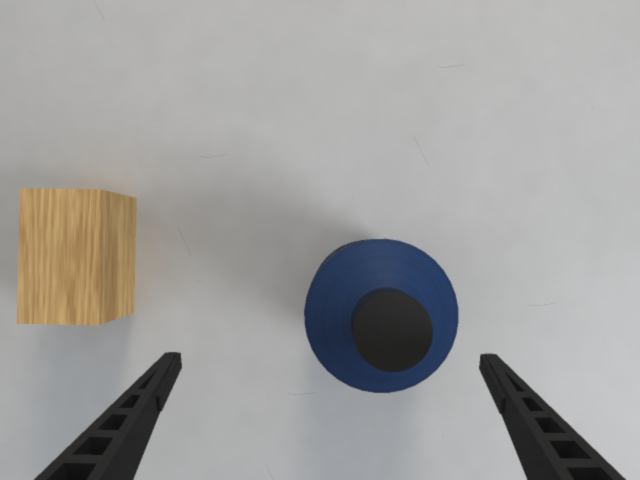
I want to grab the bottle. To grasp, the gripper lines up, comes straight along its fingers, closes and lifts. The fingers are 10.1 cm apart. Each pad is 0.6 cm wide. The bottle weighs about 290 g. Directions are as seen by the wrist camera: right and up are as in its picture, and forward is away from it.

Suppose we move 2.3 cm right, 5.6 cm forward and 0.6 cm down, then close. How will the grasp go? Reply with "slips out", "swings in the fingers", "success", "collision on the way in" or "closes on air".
success

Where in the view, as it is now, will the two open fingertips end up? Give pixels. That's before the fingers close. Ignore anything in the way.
(266, 344) and (495, 345)

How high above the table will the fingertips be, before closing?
9.6 cm

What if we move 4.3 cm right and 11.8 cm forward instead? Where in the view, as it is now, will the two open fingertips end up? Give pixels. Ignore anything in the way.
(313, 313) and (495, 313)

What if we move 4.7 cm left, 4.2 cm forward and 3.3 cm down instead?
(94, 417) and (335, 419)

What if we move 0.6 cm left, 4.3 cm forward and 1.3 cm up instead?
(194, 305) and (435, 306)

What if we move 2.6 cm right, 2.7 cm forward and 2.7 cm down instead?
(266, 412) and (526, 414)
